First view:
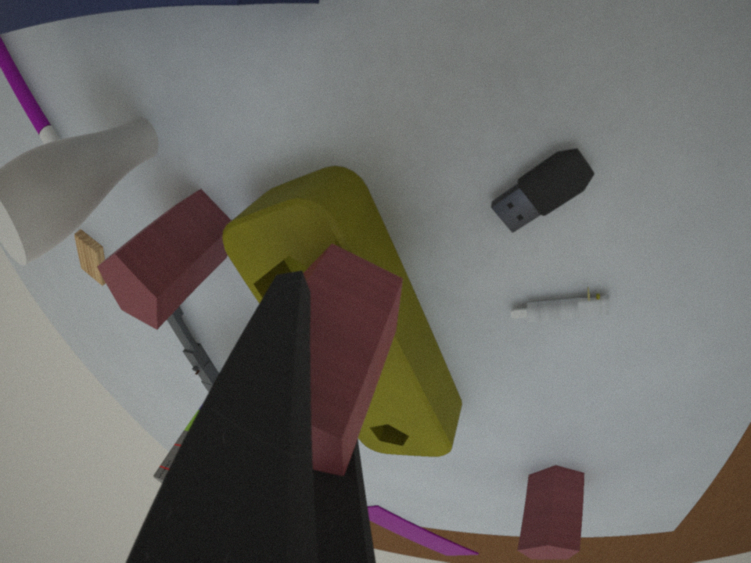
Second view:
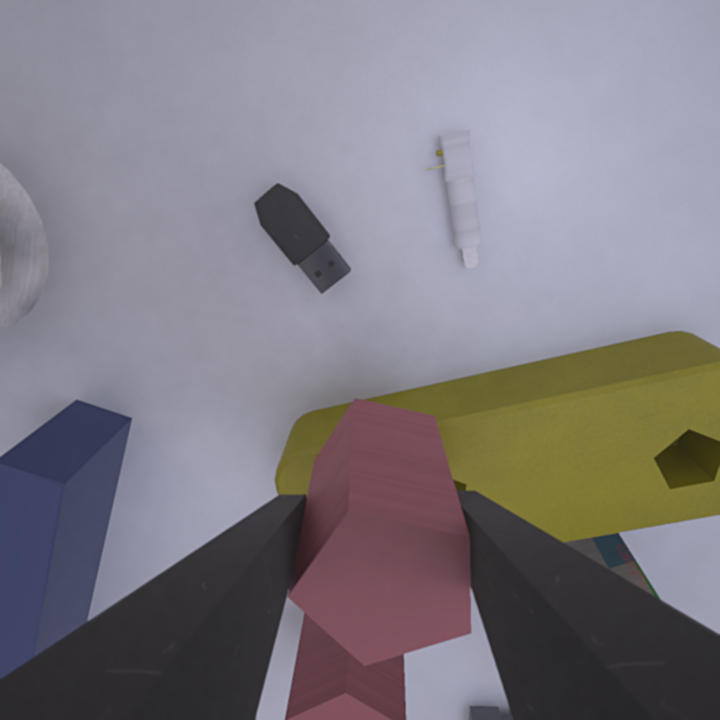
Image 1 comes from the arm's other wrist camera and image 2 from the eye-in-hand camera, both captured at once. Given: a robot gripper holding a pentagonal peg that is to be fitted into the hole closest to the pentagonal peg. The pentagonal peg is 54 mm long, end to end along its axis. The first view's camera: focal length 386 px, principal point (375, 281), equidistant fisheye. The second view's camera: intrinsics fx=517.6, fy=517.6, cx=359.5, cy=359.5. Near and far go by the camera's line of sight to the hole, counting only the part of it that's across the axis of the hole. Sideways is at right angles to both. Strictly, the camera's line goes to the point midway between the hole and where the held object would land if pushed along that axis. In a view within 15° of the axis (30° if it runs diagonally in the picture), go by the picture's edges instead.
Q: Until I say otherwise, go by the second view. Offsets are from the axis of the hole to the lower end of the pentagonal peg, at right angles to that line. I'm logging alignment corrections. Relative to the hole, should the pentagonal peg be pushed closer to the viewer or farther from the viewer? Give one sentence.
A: It should be pushed farther from the viewer.
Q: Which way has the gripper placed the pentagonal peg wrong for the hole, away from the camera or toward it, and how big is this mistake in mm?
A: Toward the camera, 22.4 mm.
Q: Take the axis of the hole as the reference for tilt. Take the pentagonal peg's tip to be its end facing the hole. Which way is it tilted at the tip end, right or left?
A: left
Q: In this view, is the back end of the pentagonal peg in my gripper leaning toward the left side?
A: No
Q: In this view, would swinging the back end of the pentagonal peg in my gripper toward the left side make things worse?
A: No
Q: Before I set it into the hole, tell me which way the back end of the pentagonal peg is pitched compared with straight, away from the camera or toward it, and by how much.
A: Toward the camera by 2°
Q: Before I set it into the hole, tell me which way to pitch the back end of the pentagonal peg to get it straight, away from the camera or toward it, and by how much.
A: Away from the camera by 2°
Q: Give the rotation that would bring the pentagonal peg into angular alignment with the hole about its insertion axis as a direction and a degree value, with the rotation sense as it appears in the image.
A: clockwise 8 deg
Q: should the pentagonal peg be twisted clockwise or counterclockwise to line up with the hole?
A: clockwise
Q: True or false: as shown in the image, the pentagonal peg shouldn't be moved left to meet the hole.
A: True
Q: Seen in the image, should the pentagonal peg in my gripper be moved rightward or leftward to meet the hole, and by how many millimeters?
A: Rightward, 7.3 mm
